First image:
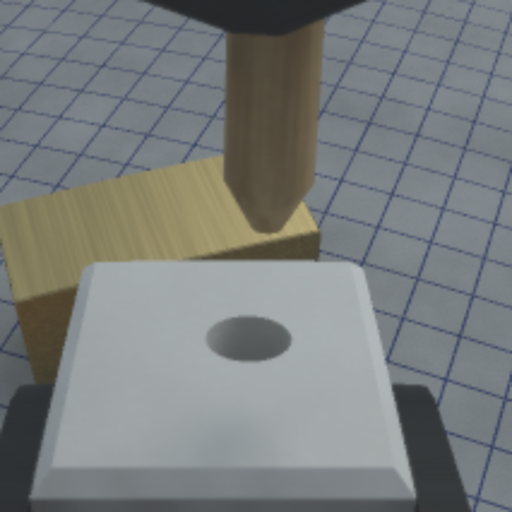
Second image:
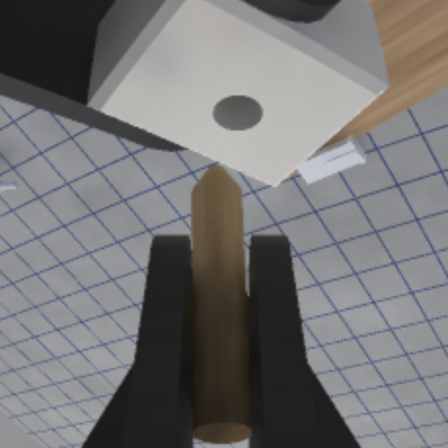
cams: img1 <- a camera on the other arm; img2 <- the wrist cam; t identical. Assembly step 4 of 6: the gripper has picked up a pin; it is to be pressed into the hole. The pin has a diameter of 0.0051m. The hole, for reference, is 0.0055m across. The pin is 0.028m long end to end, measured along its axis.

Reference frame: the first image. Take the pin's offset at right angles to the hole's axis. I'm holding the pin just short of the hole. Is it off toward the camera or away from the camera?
It's off toward the camera.
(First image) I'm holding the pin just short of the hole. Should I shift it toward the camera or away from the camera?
I should shift it away from the camera.
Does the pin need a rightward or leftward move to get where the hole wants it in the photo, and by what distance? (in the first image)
Leftward, 1 mm
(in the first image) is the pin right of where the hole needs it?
yes
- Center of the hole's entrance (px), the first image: [248, 338]
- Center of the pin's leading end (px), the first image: [266, 227]
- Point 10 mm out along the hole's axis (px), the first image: [251, 195]
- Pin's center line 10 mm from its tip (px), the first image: [274, 59]
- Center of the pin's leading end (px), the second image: [216, 170]
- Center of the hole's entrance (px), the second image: [237, 113]
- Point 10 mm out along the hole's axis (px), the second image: [240, 181]
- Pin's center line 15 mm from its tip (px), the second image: [219, 296]
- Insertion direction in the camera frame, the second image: [0.00, -0.88, 0.48]
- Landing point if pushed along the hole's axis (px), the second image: [215, 109]
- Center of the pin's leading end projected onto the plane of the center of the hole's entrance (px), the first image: [263, 358]
